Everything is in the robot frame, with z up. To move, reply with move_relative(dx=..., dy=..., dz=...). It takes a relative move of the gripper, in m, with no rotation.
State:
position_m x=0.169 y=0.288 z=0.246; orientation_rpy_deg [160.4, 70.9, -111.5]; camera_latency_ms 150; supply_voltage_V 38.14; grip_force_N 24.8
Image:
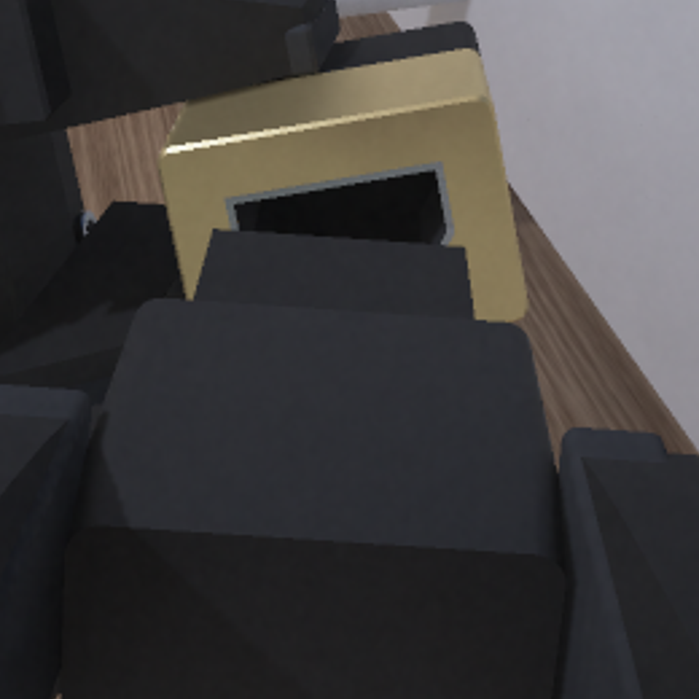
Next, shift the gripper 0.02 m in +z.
move_relative(dx=0.000, dy=0.000, dz=0.020)

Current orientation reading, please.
[160.4, 70.9, -111.5]
